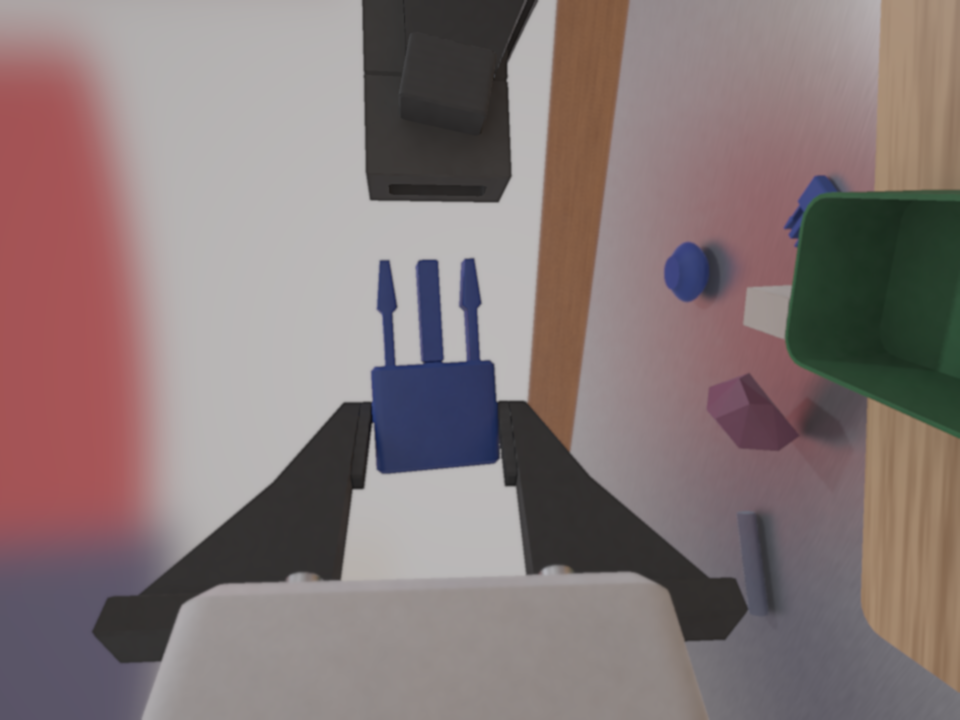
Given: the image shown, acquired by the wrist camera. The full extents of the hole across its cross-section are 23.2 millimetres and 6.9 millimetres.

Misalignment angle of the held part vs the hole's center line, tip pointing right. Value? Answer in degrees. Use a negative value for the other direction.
-2
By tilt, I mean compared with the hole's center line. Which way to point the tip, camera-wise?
Away from the camera.
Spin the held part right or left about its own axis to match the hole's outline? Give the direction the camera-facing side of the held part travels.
Left
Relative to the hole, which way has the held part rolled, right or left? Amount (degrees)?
Right, 3 deg
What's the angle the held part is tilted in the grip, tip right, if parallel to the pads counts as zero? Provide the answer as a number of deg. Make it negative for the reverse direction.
-3
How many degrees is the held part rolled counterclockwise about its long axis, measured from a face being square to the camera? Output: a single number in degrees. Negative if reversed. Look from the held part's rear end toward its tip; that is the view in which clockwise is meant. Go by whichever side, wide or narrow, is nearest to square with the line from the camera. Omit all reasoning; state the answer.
-6
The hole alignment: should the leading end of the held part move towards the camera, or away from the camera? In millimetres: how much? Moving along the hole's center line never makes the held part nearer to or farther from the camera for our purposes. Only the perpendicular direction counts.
Away, 12 mm
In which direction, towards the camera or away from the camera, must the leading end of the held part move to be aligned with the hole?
Away
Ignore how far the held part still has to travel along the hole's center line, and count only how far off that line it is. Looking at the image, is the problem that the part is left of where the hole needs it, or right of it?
It's left of it.
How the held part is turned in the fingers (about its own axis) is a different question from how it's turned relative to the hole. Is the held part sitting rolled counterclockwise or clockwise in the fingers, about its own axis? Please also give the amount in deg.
Clockwise, 7 deg
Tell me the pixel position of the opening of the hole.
(437, 190)
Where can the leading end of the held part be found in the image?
(426, 261)
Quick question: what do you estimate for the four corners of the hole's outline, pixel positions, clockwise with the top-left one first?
(388, 183), (487, 185), (483, 196), (389, 194)
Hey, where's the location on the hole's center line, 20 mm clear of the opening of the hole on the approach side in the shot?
(440, 272)
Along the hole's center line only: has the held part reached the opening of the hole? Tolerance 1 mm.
No
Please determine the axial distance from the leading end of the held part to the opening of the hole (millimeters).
20 mm
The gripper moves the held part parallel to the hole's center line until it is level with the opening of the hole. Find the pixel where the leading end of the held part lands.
(423, 170)
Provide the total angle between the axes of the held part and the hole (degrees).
4 deg
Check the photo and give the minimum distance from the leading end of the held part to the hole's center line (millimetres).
12 mm
